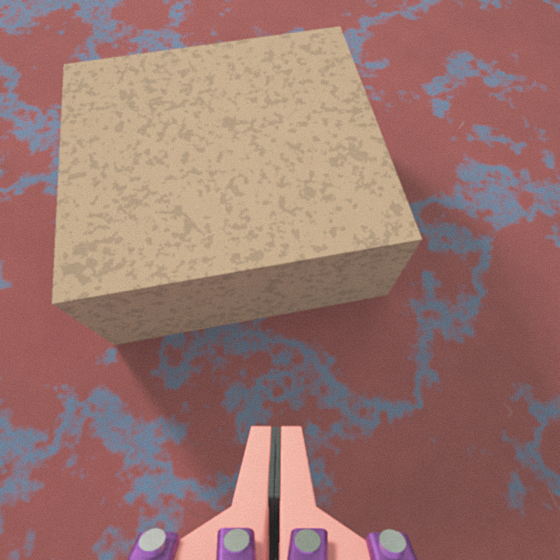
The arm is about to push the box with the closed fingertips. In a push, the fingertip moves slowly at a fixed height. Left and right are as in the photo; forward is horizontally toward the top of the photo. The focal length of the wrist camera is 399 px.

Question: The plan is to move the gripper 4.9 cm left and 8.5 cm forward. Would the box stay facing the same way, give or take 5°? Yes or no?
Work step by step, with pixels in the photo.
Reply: The push goes from (276, 462) to (144, 207).
In the photo, it goes mostly up.
The center of mass is at (229, 182). Projected to the push's height, it's at (225, 163).
The push's line passes left of the center of mass.
Pushing up, left of the center of mass, turns it clockwise.
Answer: No
